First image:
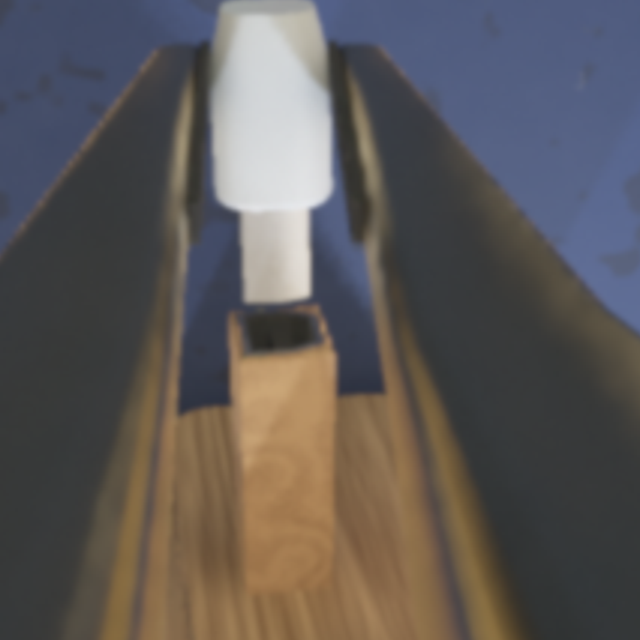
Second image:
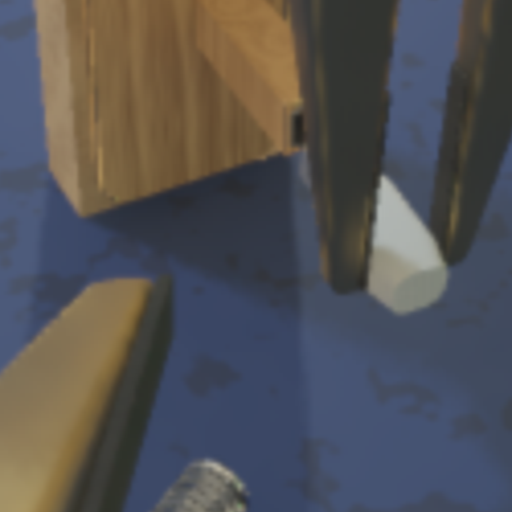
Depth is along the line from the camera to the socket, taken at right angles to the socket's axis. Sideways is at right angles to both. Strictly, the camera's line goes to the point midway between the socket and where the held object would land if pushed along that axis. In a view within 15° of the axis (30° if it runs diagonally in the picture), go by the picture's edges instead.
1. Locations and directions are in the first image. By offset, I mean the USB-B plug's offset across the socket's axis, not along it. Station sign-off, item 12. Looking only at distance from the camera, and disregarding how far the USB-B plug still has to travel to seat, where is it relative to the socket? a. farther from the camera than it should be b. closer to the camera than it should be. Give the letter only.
a
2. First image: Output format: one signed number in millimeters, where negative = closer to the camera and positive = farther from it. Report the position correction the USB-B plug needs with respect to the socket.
-5
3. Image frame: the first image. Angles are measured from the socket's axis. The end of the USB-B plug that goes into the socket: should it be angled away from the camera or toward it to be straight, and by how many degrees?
Away from the camera, 5°
